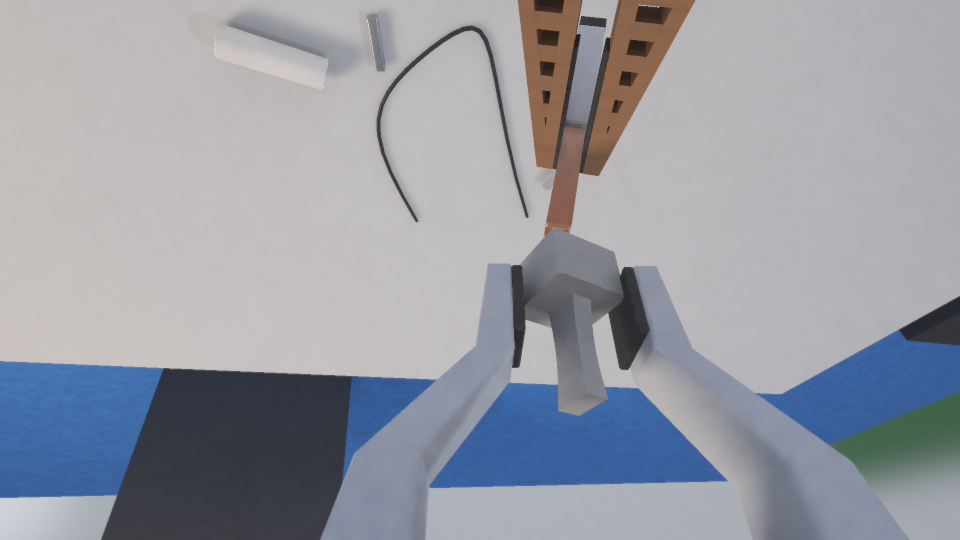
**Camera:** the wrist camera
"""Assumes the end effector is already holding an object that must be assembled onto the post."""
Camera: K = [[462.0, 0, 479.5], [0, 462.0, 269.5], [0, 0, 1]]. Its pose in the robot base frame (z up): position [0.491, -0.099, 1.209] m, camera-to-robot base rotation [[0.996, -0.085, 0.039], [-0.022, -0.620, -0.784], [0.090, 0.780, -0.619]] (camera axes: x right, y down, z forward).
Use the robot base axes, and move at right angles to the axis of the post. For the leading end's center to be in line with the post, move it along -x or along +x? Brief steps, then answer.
Move right ≈ -2.4 mm, along [0.95, 0.01, 0.31]
Move farther from the camera ≈ 1.0 mm, along [0.01, -1.00, 0.00]
x: -2.4 × 0.95 + 1.0 × 0.01 = -2.3 mm
Answer: -x
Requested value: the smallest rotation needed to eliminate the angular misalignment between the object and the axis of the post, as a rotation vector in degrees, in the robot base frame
[2, -12, 1]
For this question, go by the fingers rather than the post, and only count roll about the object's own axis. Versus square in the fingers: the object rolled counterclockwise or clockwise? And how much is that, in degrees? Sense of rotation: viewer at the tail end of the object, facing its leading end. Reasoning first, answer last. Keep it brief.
Across its leading end, its midline runs from (531, 250) to (593, 273)
Square in the fingers, that would run from (525, 261) to (600, 262)
So it's rolled about 27° clockwise
Answer: 27 degrees clockwise
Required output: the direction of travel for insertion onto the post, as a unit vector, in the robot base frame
[0.31, 0.00, -0.95]
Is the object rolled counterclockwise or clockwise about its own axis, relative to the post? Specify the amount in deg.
27 degrees clockwise
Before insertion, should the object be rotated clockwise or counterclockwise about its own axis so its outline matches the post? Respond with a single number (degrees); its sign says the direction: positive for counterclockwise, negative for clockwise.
+27
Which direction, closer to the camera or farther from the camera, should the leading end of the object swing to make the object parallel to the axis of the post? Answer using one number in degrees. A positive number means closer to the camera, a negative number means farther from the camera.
+2
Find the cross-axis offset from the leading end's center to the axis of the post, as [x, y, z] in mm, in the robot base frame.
[-2.3, -1.0, -0.7]
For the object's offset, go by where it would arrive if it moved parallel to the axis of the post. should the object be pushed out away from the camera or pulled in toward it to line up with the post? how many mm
pushed out away from the camera, 1.0 mm
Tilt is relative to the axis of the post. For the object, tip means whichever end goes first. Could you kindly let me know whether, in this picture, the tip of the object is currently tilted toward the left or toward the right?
The tip is tilted toward the left.
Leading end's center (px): (563, 262)
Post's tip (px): (556, 234)
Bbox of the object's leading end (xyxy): [512, 225, 617, 293]
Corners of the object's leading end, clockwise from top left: (553, 225), (617, 252), (571, 293), (512, 271)
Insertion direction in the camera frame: [0.22, -0.77, 0.60]
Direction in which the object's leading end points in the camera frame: [0.01, -0.76, 0.65]
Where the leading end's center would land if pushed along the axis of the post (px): (567, 233)
